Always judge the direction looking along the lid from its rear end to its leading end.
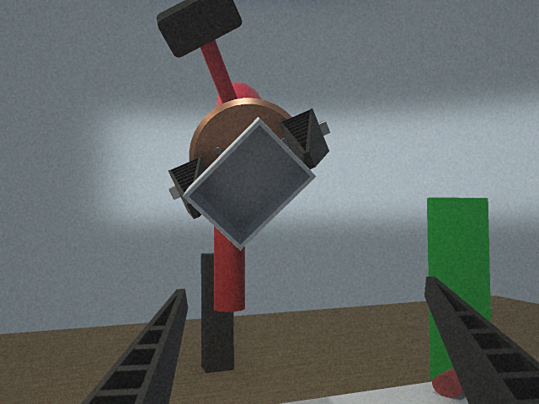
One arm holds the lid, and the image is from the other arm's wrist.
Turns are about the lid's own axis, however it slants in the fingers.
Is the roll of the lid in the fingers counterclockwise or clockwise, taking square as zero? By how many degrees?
clockwise, 22°
